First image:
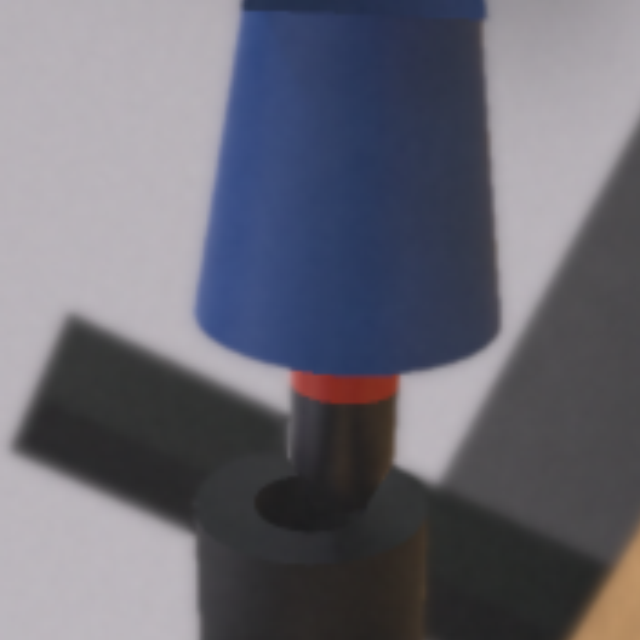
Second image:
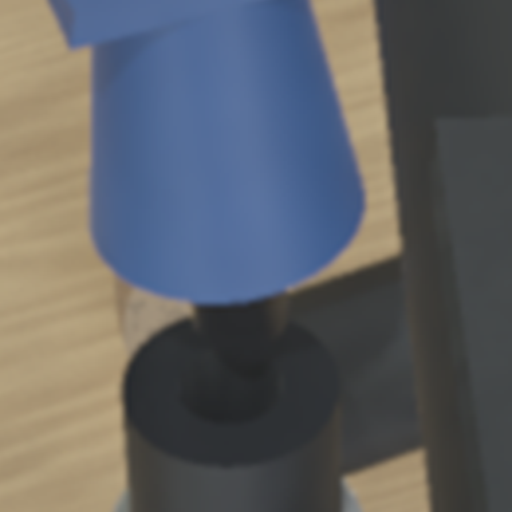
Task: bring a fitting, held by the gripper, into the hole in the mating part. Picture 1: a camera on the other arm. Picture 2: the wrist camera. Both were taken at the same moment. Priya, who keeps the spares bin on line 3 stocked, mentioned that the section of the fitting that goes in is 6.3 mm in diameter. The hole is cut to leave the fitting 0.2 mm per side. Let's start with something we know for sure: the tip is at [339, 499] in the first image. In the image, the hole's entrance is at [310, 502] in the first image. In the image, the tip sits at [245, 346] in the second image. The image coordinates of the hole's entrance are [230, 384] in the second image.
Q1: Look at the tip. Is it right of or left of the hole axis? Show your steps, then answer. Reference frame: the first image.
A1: Tip at [339, 499], hole at [310, 502]
Gap along the axis ≈ 1.2 mm
Pushed straight in, it lands at [339, 517]
Its miss has a component of 28.4 px right
Scale that way ≈ 16.95 px/mm
Offset = 28.4 / 16.95 = 1.7 mm
So: Right
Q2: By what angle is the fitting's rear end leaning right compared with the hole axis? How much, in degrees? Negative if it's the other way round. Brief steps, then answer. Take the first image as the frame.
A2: Tip at [339, 499]
20 mm back along its center line: [354, 161]
If it were straight, that would be at [343, 170]
The difference has a component of 12.0 px right
At about 18.78 px/mm, that's 12.0 / 18.78 = 0.6 mm
Its rear end leans asin(0.6 / 20) = 2° that way, so its tip points left
So: +2
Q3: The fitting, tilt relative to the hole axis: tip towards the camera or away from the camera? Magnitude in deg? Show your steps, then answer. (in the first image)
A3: Tip at [339, 499]
20 mm back along its center line: [354, 161]
If it were straight, that would be at [343, 170]
The difference has a component of 9.5 px away from the camera
At about 7.28 px/mm, that's 9.5 / 7.28 = 1.3 mm
Its rear end leans asin(1.3 / 20) = 4° that way, so its tip points towards the camera
So: Towards, 4°
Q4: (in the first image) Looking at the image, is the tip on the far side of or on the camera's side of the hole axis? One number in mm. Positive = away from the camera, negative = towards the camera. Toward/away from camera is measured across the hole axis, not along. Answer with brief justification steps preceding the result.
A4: The first image: tip at [339, 499], hole at [310, 502]
The second image: tip at [245, 346], hole at [230, 384]
Let g be the gap along the axis, d the offset away from the first image's camera, and s the offset to the right in the first image
s ≈ 1.7 mm
In the first image it looks 0.2 mm out along the axis: 0.86 g + 0.5 d = 0.2
In the second image it looks 1.1 mm across the axis (right is positive): -0.96 d - 0.28 s = 1.1
Solving: g = 1.2 mm, d = -1.6 mm
So: -1.6
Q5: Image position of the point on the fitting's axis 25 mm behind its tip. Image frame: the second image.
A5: [203, 26]
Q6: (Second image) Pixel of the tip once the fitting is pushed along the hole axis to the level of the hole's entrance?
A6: [246, 360]
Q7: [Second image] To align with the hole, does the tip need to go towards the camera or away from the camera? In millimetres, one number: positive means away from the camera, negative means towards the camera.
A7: -2.1
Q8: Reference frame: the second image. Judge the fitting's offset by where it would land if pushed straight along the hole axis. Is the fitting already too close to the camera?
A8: No
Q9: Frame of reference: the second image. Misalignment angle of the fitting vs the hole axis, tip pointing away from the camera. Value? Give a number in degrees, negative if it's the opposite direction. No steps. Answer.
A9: -1
